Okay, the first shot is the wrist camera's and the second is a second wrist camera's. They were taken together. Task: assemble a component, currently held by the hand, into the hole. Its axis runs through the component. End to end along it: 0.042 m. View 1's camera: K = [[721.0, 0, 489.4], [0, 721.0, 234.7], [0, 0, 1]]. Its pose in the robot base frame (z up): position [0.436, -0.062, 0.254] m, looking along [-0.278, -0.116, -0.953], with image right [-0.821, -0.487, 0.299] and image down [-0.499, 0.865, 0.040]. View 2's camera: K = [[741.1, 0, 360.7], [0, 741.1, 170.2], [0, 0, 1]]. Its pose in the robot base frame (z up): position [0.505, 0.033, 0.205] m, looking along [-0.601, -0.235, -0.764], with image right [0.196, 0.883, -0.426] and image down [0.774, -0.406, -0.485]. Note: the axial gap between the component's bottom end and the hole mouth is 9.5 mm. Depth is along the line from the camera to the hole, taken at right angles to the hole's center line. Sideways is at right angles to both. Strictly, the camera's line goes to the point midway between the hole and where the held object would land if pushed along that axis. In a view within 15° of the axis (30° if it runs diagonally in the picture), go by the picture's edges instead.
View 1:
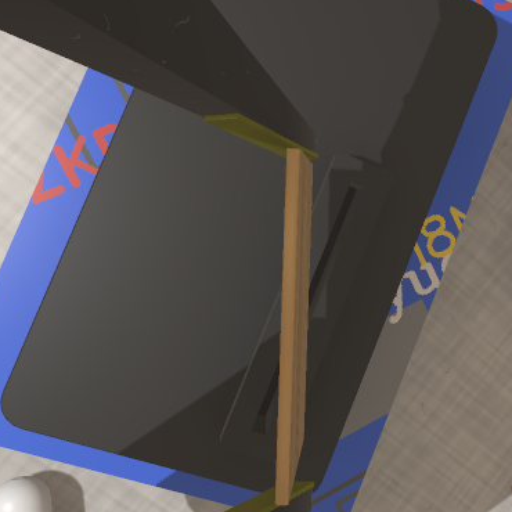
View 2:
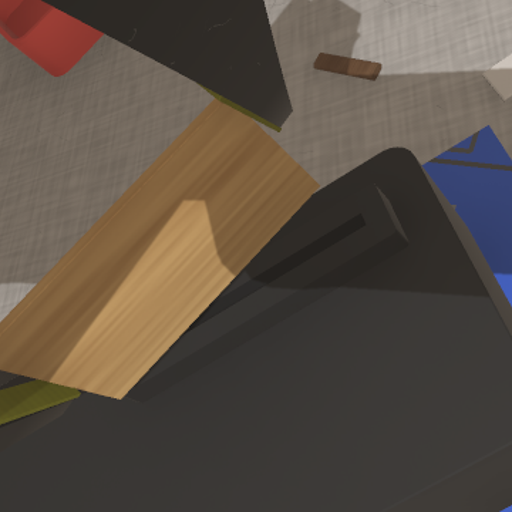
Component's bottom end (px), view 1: [303, 301]
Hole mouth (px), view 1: [308, 307]
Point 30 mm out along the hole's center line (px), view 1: [317, 325]
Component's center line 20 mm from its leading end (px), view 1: [296, 312]
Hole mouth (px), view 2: [245, 289]
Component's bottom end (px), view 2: [219, 288]
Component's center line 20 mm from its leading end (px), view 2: [169, 261]
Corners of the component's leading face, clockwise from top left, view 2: [313, 181], [319, 187], [122, 398], [117, 390]
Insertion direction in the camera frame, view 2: [0.43, 0.48, 0.76]
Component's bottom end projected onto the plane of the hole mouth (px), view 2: [242, 302]
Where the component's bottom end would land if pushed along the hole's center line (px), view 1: [301, 296]

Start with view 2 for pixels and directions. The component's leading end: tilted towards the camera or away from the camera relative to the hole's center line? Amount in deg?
7 deg away

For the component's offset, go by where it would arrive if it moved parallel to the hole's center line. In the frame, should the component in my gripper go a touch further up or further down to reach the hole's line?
up

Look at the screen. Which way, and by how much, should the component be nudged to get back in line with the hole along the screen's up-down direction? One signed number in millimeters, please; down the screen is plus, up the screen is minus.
-3.0 mm

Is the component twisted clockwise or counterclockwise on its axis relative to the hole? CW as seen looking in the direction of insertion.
Counterclockwise

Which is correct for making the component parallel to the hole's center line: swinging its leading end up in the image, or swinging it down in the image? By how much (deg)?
2 deg down

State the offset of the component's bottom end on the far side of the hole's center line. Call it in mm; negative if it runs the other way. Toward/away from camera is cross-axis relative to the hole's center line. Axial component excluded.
-1.3

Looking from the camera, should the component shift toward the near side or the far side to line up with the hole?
Far side
